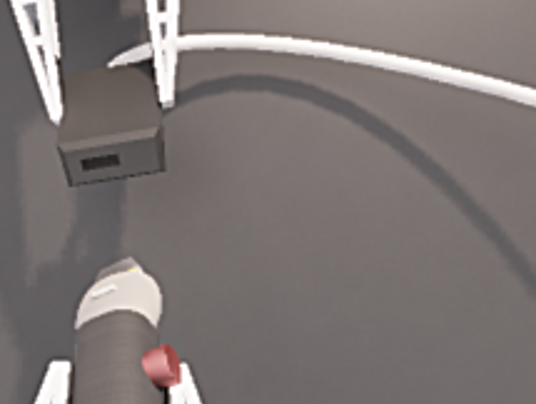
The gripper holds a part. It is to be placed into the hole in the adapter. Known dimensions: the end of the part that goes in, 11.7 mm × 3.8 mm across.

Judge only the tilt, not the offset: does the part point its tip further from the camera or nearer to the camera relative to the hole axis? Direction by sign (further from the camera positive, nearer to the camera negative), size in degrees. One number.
0
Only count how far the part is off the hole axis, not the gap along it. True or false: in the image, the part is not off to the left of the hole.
True
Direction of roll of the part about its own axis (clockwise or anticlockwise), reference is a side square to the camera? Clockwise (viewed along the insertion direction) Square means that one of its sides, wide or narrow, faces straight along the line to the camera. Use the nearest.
anticlockwise
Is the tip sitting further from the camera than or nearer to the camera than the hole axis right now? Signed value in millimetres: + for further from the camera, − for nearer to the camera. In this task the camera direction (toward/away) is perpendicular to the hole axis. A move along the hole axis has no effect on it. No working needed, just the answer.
2
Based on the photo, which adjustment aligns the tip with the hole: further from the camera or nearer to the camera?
nearer
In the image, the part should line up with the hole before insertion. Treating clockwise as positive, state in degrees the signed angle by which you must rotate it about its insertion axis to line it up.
+19°
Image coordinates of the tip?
[118, 267]
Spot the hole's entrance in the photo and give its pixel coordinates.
[100, 162]
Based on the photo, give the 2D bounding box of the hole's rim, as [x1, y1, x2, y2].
[79, 153, 120, 171]
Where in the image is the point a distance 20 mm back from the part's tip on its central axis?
[118, 321]
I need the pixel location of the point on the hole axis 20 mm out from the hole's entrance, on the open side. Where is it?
[98, 199]
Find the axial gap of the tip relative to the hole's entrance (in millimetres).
47 mm
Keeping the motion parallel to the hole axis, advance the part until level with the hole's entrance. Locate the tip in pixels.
[119, 169]
